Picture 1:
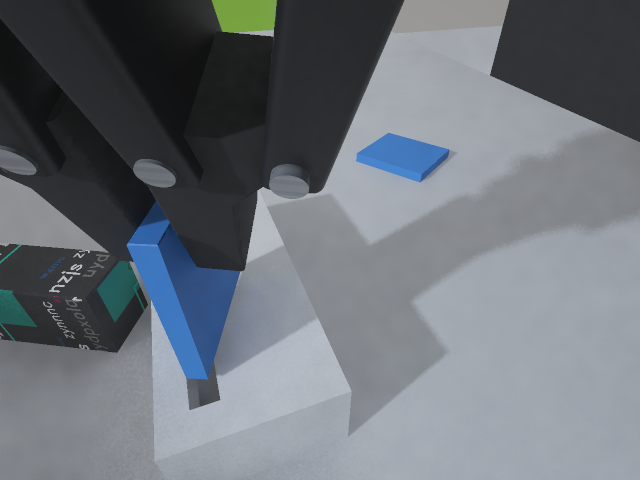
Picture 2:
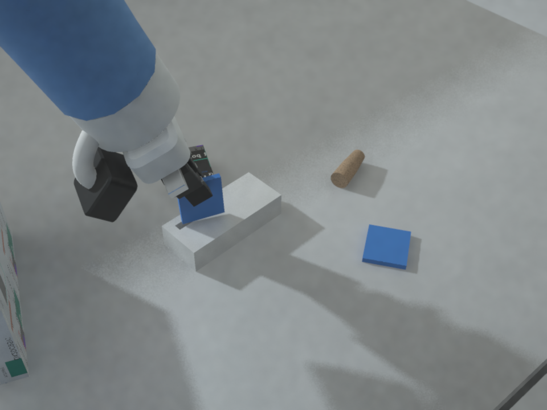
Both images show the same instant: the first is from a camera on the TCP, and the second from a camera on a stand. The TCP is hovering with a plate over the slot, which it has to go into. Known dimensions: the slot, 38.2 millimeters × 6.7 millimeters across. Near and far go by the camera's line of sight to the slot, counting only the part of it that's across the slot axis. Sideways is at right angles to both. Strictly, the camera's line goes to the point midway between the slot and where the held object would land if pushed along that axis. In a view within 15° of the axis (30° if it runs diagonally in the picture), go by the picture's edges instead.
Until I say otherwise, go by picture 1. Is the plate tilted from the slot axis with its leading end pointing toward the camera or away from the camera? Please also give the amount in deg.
Away, 2 degrees
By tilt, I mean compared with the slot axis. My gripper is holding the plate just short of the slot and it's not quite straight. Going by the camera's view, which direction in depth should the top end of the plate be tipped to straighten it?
Away from the camera
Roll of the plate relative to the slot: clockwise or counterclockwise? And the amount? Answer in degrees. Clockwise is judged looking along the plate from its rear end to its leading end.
Clockwise, 23 degrees
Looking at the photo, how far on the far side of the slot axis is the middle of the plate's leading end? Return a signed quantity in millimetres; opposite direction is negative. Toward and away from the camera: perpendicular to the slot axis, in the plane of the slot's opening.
+2.8
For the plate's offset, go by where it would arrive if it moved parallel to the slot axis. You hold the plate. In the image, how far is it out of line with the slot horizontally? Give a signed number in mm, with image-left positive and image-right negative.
-6.9 mm
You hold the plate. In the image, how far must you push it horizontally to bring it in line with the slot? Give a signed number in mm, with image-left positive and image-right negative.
+6.9 mm
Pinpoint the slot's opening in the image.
(196, 337)
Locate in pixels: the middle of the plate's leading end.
(218, 314)
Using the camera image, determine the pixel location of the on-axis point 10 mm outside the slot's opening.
(187, 311)
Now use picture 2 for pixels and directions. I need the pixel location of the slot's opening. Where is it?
(195, 216)
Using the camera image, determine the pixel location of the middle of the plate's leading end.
(203, 216)
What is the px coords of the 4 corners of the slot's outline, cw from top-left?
(174, 225), (209, 203), (214, 207), (179, 229)
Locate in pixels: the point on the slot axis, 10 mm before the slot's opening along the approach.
(194, 208)
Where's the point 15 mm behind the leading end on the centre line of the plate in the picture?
(201, 203)
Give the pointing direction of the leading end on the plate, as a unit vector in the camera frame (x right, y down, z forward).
[0.02, 0.71, 0.71]
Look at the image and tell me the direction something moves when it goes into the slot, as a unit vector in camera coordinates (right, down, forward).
[-0.01, 0.73, 0.69]
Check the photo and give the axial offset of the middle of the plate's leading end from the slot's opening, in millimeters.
2.5 mm
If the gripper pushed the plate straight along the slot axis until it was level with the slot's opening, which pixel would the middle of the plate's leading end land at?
(203, 218)
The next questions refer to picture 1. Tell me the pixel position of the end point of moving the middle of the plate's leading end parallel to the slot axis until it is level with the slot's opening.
(219, 320)
